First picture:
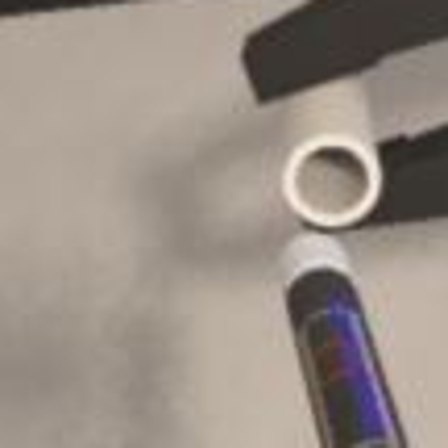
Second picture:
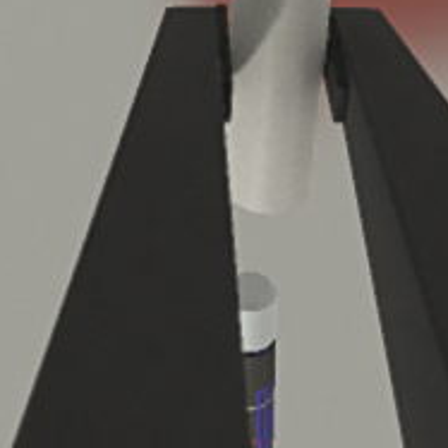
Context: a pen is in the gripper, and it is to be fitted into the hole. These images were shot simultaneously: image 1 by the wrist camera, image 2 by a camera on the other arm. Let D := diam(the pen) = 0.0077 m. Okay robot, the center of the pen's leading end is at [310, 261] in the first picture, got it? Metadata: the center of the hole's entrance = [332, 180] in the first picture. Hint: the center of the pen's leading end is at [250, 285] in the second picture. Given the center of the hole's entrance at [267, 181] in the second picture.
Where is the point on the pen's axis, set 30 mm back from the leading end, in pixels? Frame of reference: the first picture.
[350, 398]

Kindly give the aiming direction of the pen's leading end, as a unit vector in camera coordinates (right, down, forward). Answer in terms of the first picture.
[-0.17, -0.47, 0.87]

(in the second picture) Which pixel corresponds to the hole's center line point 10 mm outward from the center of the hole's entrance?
[263, 238]

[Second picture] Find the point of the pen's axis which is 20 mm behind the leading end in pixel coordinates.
[249, 391]

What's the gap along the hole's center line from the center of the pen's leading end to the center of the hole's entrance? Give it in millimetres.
22.3 mm

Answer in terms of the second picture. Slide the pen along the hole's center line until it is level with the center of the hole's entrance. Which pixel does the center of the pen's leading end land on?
[258, 163]

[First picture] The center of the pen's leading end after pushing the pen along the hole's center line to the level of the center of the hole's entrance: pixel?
[303, 183]

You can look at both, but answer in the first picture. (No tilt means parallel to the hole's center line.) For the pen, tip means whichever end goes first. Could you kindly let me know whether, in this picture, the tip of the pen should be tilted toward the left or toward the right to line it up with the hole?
The tip should be tilted toward the right.

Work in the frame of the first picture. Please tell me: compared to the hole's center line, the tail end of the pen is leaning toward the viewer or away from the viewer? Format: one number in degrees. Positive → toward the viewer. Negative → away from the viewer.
-1

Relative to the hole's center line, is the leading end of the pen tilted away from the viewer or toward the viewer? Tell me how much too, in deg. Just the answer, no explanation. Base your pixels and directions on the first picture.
toward, 1°

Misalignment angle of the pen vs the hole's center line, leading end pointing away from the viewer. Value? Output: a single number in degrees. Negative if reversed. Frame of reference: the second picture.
4
